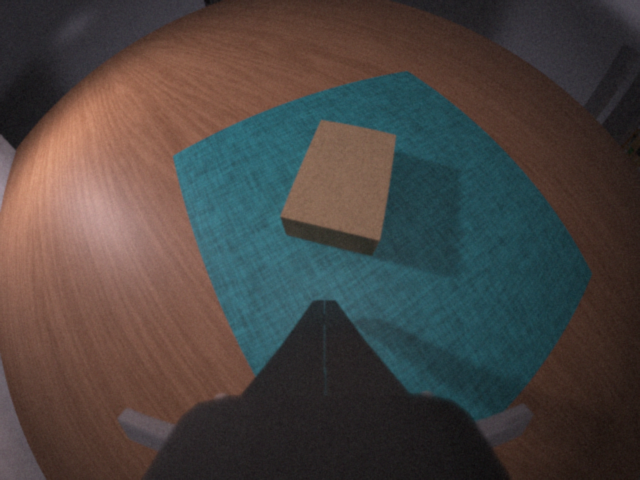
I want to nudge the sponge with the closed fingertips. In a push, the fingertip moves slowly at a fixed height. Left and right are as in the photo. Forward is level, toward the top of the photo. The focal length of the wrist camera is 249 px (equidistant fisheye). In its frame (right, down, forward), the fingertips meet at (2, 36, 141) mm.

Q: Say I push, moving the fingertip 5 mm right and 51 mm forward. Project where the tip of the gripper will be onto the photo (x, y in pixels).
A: (331, 224)

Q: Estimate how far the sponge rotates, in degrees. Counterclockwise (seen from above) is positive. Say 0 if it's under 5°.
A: 0
